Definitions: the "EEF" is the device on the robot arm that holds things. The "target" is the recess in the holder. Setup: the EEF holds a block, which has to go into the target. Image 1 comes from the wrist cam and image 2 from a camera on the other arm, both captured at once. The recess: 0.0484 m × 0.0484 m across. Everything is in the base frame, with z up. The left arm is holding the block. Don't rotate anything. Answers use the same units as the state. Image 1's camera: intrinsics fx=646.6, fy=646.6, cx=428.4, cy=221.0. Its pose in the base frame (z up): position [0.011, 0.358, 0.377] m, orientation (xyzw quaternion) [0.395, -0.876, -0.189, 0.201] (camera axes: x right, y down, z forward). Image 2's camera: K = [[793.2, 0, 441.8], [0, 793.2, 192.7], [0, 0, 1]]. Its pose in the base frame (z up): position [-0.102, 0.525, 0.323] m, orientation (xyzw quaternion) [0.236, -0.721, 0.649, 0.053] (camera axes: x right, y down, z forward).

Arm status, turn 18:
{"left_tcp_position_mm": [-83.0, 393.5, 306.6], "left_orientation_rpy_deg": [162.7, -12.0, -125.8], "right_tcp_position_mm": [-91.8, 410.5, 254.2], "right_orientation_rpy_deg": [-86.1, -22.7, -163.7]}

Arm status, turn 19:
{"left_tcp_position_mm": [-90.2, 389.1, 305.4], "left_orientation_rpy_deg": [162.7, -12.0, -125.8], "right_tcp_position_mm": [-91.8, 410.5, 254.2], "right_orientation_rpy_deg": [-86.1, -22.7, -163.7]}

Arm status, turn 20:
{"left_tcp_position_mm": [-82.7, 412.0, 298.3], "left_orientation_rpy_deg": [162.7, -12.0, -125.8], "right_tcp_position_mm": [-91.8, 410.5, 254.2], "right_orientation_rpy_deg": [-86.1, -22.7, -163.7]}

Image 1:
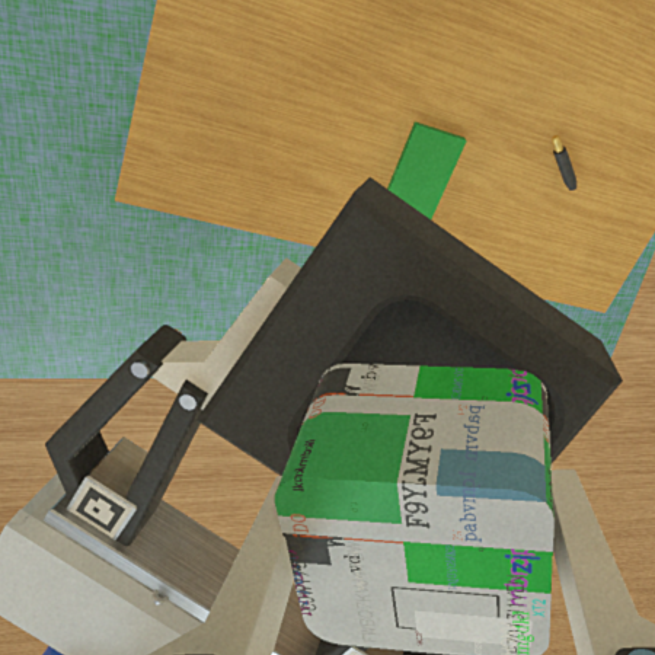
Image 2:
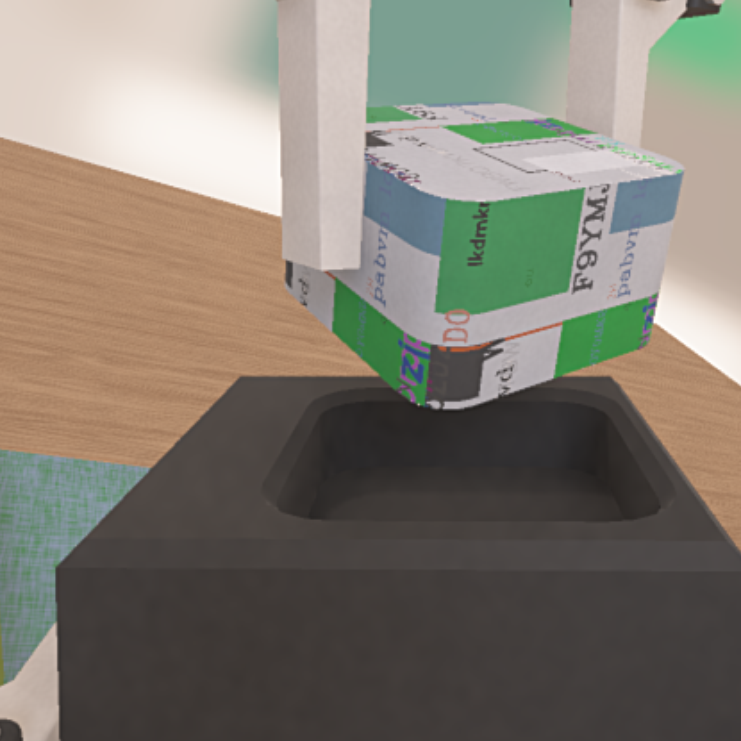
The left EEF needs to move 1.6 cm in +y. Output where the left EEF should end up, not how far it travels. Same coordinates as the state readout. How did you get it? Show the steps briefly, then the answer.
Now at [-82.7, 412.0, 298.3]
Move by [0.0, 16.0, 0.0]
x: -82.7 + 0.0 = -82.7
y: 412.0 + 16.0 = 428.0
z: 298.3 + 0.0 = 298.3
Answer: [-82.7, 428.0, 298.3]
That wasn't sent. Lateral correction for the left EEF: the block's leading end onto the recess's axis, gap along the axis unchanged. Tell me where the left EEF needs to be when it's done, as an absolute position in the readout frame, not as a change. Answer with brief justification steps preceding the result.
Now at [-82.7, 412.0, 298.3]
Move by [-1.7, 6.1, 0.8]
x: -82.7 - 1.7 = -84.4
y: 412.0 + 6.1 = 418.1
z: 298.3 + 0.8 = 299.1
Answer: [-84.4, 418.1, 299.1]
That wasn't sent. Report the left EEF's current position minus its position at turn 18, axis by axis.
[0.3, 18.5, -8.3]
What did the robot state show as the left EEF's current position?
[-82.7, 412.0, 298.3]
